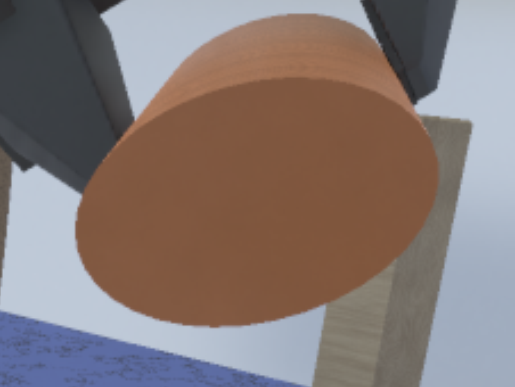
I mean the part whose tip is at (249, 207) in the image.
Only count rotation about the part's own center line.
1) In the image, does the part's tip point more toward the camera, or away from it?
Toward

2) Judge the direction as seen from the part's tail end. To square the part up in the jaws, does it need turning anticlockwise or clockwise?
Clockwise

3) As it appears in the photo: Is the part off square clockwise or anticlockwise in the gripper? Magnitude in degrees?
Clockwise, 14 degrees

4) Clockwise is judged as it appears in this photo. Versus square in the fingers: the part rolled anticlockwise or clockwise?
Clockwise

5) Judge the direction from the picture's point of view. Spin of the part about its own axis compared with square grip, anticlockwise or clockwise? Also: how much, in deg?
Clockwise, 14 degrees
